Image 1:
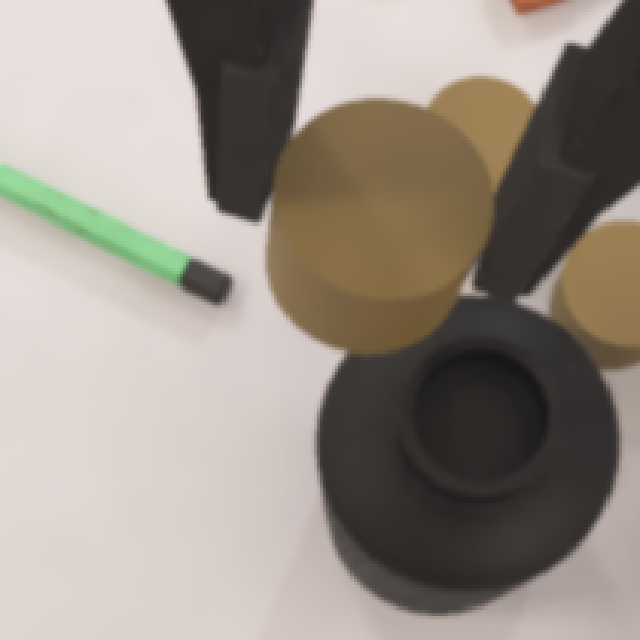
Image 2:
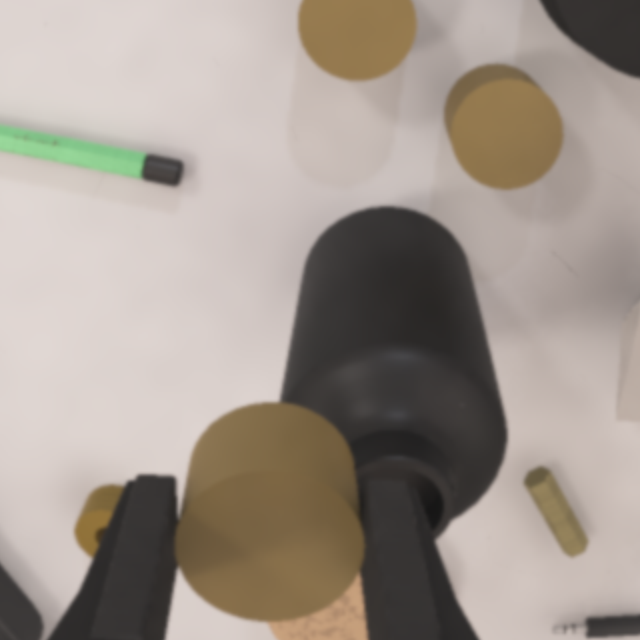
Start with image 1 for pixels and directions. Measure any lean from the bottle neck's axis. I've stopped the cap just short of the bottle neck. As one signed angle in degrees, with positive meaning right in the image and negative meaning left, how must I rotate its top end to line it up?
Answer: -7°
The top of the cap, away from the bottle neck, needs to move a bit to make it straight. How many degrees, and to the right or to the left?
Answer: 7° to the left
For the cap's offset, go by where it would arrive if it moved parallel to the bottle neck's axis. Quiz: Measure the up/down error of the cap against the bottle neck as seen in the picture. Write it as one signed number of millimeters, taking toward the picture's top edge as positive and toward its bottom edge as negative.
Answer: +21.2 mm
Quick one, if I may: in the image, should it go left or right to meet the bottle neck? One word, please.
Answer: right
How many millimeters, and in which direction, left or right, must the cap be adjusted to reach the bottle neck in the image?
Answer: 17.2 mm, right
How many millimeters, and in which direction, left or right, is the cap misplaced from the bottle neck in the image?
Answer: 17.2 mm, left
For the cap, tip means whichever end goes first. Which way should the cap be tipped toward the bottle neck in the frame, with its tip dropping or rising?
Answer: rising
